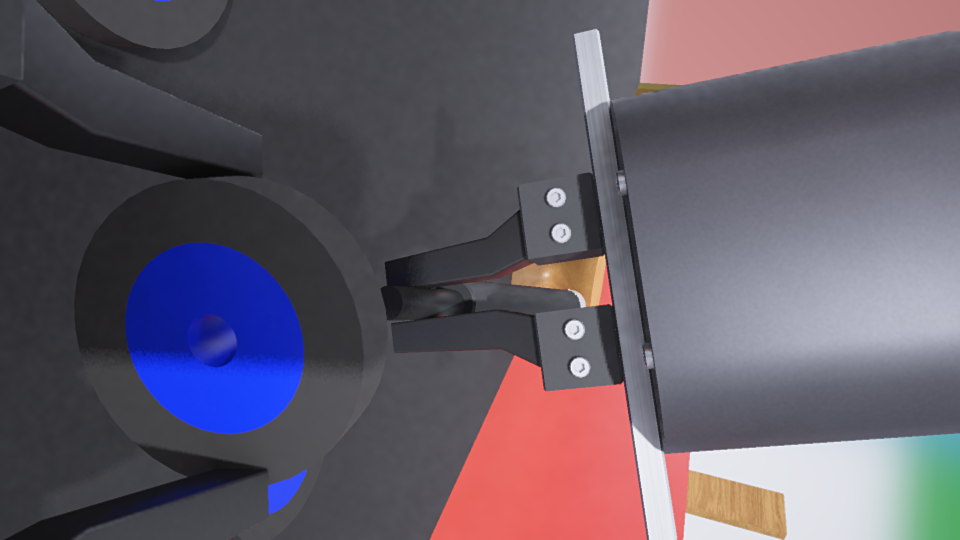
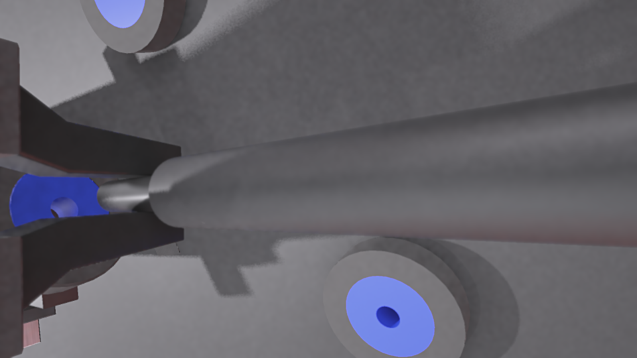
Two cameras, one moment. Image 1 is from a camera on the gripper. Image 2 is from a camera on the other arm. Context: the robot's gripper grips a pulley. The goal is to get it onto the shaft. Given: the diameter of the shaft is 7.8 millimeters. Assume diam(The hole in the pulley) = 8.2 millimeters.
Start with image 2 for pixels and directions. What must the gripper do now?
Swing the pulley's tail end 17° toward the top of the picture and 12° further from the camera, pivoting on its leading end. Shift the pulley 3.2 mm toward the top of the picture and 1.4 mm nearer to the camera. Then guide it straight on.
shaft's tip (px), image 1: (387, 303)
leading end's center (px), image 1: (252, 321)
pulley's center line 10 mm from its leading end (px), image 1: (214, 339)
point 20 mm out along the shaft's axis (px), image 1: (327, 302)
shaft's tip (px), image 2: (113, 196)
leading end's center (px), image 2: (64, 209)
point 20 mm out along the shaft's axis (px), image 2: (81, 198)
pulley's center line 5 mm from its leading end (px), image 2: (55, 214)
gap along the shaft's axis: 37.4 mm
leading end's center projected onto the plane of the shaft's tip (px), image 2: (119, 208)
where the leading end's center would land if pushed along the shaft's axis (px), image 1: (383, 318)
